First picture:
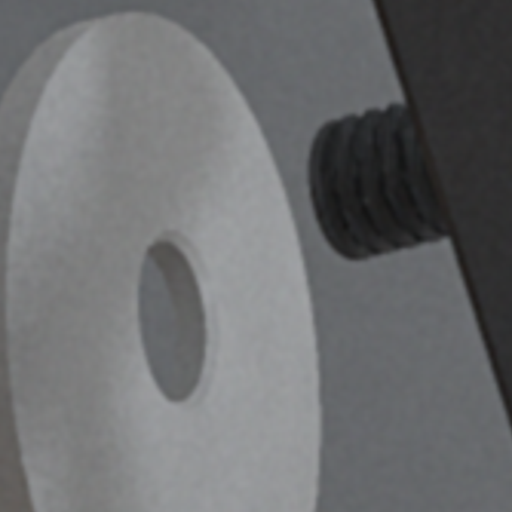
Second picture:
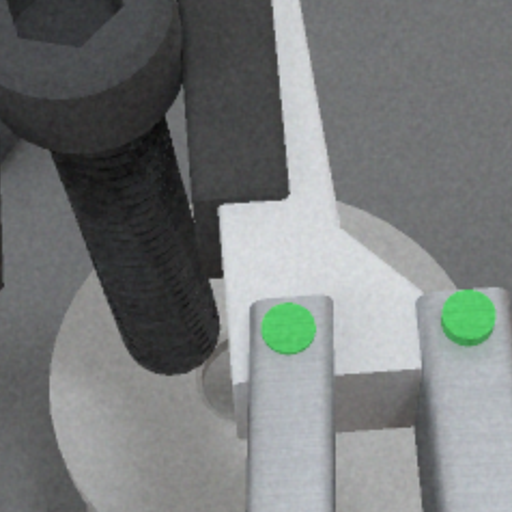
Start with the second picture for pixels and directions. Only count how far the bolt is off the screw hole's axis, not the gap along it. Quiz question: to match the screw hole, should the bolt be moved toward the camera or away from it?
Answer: Away from it

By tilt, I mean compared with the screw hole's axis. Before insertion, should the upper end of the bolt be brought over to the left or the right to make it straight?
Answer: right

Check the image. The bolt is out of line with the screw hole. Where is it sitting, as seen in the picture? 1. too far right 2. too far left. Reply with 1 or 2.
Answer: 2

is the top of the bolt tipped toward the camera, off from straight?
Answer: yes

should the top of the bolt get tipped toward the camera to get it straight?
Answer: no
